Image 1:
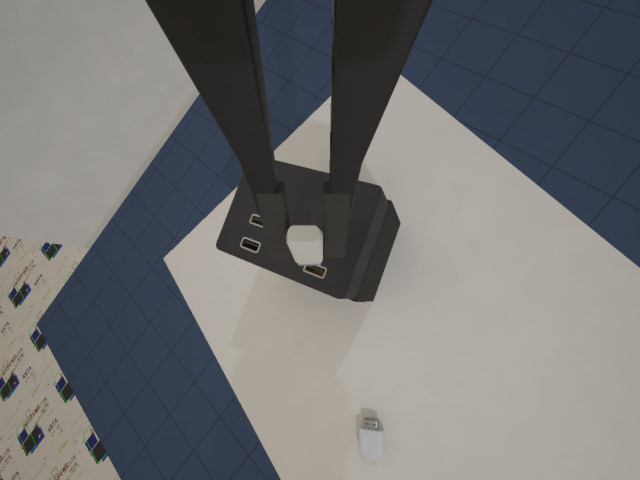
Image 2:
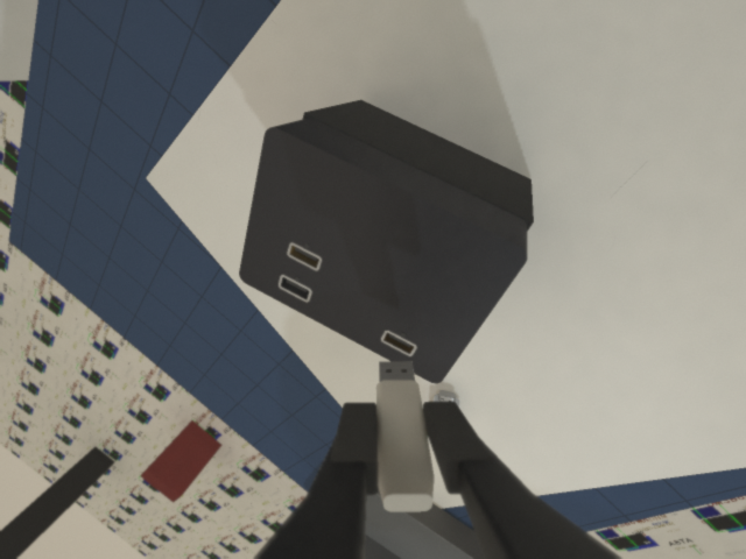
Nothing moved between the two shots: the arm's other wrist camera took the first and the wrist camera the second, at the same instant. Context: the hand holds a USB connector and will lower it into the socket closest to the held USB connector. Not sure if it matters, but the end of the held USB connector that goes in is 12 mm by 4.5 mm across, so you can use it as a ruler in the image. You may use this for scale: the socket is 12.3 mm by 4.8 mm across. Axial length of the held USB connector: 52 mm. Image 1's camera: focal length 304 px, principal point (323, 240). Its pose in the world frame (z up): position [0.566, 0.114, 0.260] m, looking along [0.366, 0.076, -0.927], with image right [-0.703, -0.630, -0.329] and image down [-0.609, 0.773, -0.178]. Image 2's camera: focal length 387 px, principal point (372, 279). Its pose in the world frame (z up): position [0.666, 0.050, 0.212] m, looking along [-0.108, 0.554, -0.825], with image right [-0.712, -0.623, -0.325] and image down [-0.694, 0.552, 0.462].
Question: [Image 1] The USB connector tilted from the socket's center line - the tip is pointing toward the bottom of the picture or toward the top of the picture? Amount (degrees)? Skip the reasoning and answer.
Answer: 10° down
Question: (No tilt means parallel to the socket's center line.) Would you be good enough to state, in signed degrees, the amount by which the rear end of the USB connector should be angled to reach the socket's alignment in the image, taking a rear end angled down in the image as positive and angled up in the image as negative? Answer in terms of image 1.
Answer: +10°
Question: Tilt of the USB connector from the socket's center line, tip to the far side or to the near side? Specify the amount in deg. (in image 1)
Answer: 17° to the far side
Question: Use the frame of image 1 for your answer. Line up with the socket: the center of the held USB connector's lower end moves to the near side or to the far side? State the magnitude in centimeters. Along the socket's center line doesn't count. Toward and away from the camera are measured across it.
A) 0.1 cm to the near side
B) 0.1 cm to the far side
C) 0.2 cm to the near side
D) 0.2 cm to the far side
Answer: D
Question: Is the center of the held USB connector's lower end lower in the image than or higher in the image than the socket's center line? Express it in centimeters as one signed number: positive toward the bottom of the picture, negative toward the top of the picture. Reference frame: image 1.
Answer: -0.4
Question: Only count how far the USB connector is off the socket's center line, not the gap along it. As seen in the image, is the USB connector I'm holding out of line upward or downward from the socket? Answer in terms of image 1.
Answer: upward
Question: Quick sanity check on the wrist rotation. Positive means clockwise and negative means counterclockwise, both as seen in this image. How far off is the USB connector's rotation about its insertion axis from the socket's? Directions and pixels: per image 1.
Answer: -22°
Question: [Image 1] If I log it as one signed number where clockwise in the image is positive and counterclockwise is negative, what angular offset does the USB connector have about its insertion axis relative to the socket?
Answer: -22°
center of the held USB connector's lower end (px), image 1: (309, 261)
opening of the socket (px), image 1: (314, 269)
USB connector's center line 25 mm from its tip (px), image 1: (307, 250)
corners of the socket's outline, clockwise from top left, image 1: (307, 262), (325, 269), (322, 277), (304, 270)
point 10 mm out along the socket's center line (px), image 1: (308, 268)
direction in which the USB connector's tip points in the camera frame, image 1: [0.00, 0.26, 0.96]
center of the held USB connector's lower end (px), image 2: (395, 366)
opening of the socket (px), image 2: (398, 343)
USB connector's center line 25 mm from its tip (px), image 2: (400, 417)
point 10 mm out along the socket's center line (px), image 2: (391, 359)
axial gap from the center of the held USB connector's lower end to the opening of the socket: 1.6 cm
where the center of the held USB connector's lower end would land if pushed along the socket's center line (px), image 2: (406, 339)
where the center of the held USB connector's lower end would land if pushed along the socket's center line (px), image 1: (320, 264)
